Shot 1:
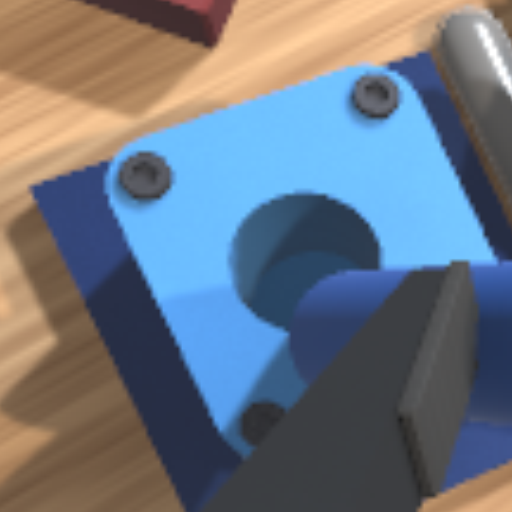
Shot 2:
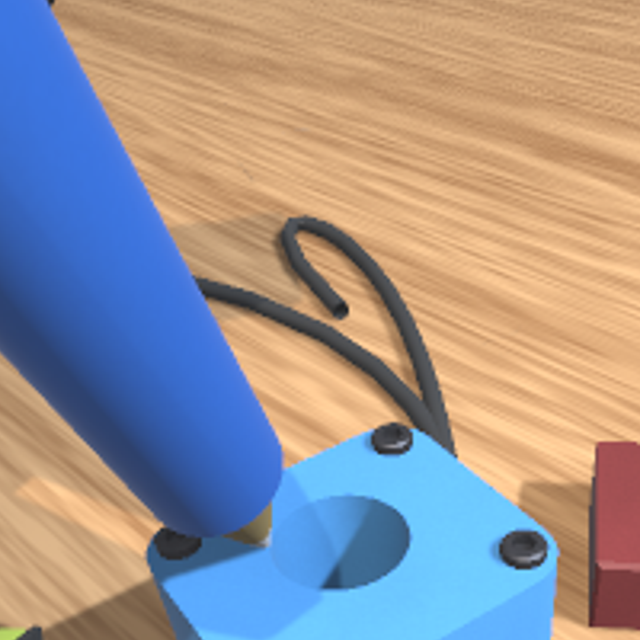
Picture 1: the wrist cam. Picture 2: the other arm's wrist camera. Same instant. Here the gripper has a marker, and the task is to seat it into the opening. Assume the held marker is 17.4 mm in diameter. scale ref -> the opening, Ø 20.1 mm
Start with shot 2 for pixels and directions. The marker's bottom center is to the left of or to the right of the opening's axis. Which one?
Left
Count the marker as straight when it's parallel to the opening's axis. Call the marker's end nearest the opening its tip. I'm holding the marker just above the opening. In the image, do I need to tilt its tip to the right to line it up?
No
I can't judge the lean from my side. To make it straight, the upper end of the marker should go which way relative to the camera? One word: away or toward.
away
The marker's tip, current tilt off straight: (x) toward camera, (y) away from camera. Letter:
y
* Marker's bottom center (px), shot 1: [292, 337]
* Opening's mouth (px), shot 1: [306, 262]
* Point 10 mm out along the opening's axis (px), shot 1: [303, 247]
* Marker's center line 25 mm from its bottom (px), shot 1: [367, 339]
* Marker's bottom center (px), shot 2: [264, 542]
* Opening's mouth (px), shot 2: [340, 540]
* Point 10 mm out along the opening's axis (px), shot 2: [331, 485]
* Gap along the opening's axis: 0.6 mm
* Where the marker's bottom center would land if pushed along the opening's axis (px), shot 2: [265, 545]
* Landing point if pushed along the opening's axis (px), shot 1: [293, 338]
